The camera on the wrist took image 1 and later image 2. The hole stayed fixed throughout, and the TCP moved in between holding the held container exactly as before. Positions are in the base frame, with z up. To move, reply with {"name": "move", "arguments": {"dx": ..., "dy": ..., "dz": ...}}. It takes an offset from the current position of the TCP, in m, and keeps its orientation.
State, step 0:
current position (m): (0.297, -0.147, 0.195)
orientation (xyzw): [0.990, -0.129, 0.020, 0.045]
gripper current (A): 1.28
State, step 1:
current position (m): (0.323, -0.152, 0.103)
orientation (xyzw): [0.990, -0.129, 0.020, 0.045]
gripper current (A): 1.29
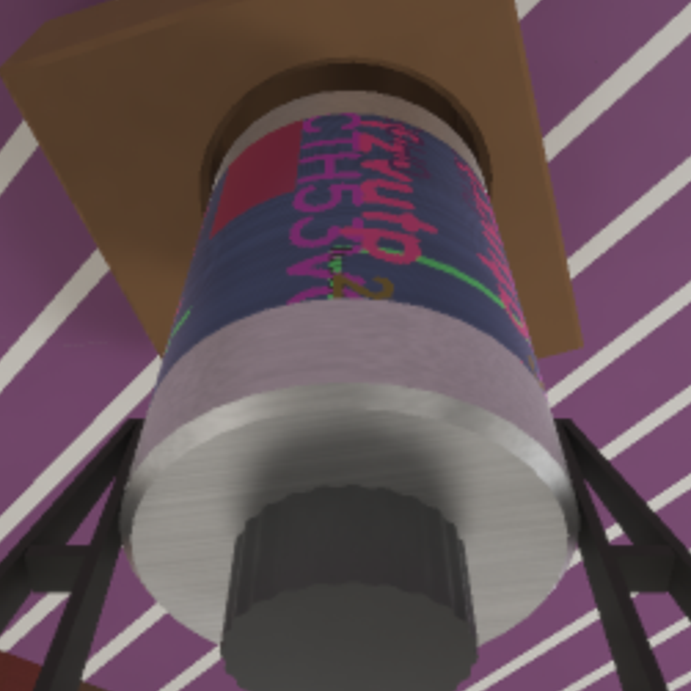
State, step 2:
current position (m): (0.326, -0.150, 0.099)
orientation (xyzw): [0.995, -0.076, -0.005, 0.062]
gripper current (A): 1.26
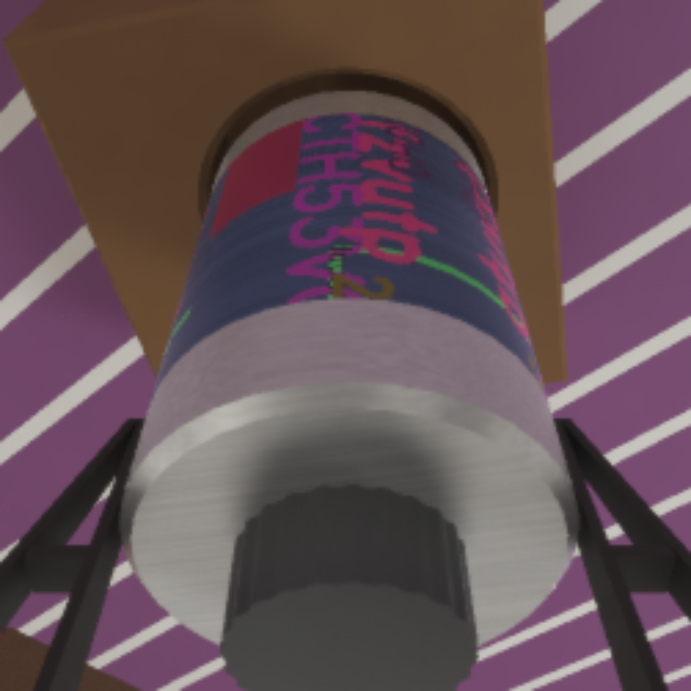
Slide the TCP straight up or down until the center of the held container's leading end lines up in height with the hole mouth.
{"name": "move", "arguments": {"dx": 0.000, "dy": 0.000, "dz": -0.001}}
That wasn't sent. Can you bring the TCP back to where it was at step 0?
{"name": "move", "arguments": {"dx": -0.029, "dy": 0.003, "dz": 0.096}}
